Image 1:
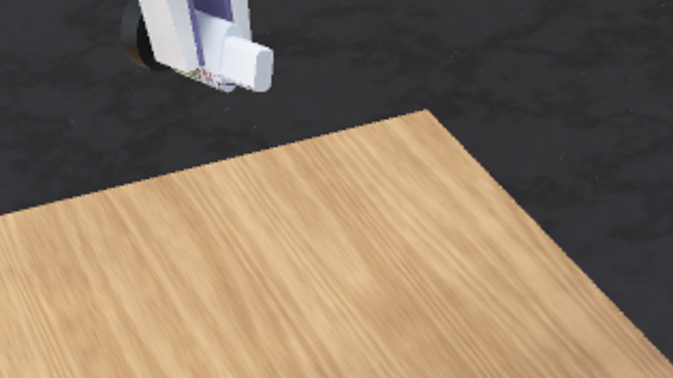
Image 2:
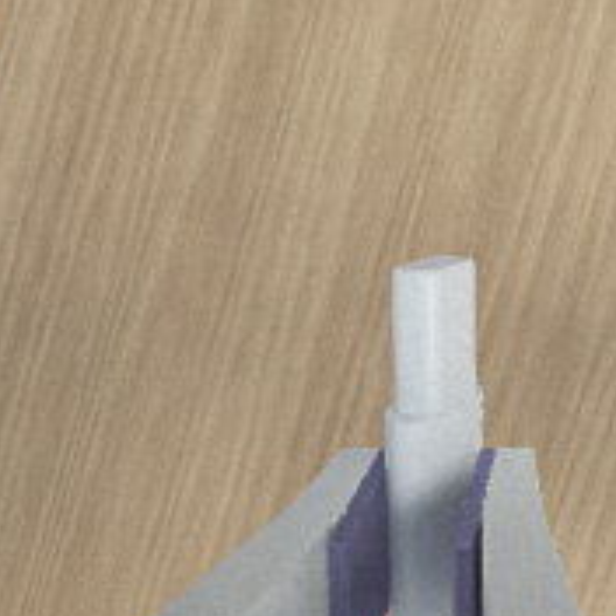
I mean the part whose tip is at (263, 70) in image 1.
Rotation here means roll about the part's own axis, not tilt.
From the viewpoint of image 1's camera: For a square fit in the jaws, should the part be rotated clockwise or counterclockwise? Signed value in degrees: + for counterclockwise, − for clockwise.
17
